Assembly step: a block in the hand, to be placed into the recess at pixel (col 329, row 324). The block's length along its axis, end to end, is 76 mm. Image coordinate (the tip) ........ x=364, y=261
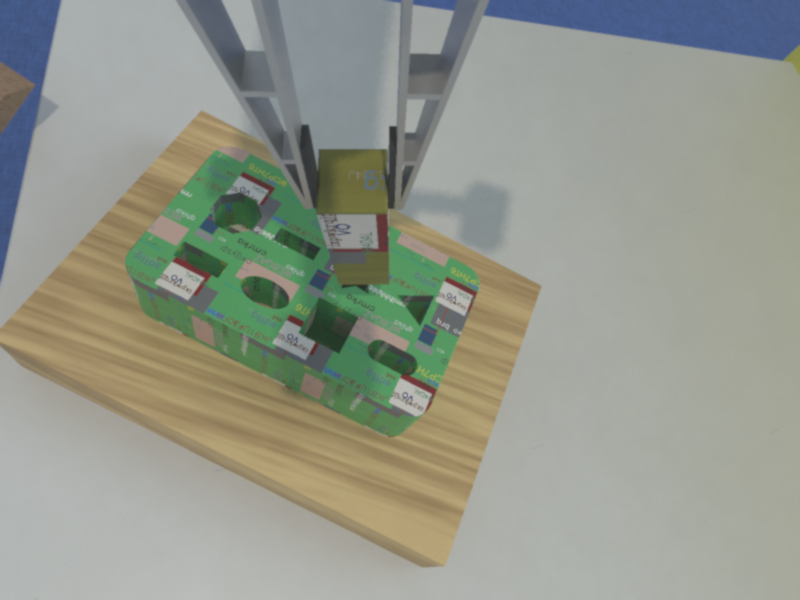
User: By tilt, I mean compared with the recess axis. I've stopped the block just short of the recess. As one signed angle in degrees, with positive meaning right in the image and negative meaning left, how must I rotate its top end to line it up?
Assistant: 10°
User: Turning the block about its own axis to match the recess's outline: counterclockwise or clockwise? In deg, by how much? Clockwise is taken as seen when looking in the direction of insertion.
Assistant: Clockwise, 25 degrees
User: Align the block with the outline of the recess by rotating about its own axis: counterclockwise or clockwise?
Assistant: Clockwise
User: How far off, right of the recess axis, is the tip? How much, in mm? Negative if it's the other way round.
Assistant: 5.8
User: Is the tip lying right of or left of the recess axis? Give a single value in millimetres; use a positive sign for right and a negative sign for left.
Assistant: 5.8
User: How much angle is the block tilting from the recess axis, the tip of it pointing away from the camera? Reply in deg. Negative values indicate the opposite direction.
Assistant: 14
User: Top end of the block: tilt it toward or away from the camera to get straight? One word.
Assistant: away
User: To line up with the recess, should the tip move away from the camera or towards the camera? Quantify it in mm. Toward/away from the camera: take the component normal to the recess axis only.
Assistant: Towards, 10.9 mm
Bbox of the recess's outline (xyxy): [298, 297, 358, 353]
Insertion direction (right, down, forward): [-0.24, 0.43, 0.87]
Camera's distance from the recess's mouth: 29.4 cm
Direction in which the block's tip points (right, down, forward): [-0.01, 0.28, 0.96]
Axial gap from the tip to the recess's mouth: 53.4 mm
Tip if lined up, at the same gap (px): x=345, y=276
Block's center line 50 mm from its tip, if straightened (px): x=389, y=194
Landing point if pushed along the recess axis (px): x=345, y=310
